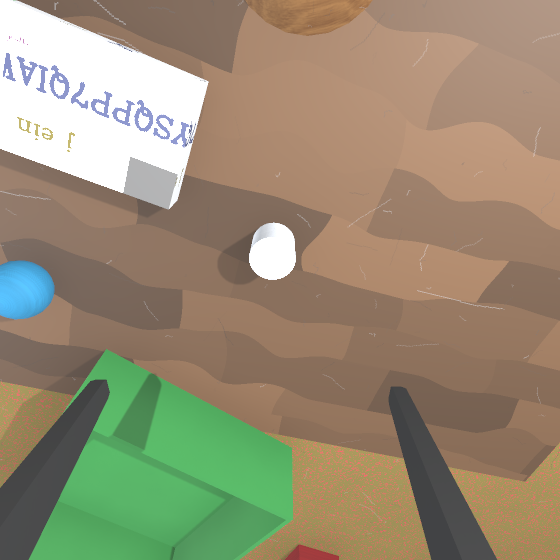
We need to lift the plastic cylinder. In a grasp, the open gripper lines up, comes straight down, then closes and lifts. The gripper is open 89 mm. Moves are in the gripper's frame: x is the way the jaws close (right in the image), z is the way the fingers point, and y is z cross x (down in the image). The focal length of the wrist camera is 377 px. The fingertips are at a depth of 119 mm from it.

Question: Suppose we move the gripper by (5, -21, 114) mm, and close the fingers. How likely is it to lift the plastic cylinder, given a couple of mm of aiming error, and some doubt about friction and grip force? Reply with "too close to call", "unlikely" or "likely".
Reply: unlikely

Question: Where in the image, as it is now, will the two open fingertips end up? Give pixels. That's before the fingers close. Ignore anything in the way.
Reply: (196, 212) and (355, 215)
